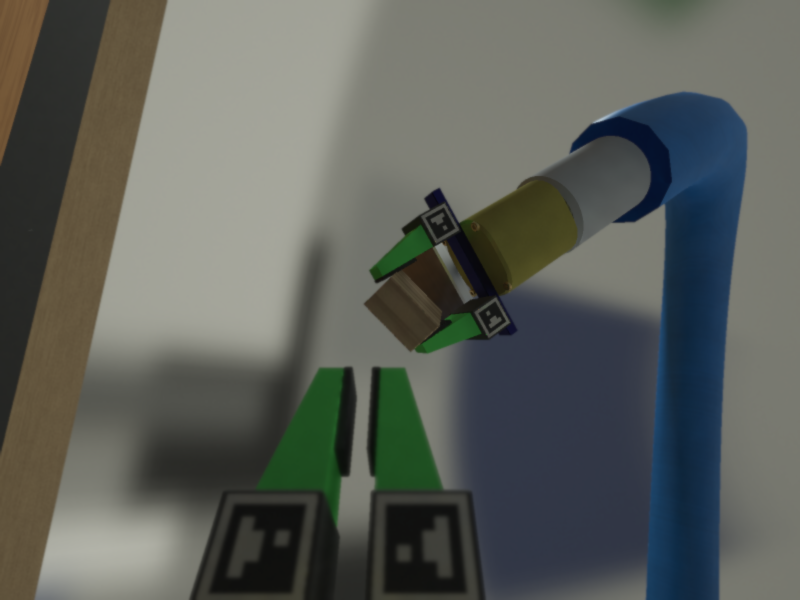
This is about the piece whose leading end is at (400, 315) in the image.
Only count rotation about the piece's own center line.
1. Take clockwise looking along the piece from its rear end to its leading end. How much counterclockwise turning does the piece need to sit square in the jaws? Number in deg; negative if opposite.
15

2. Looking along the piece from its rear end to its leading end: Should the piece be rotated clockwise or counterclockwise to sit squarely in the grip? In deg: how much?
counterclockwise, 15°
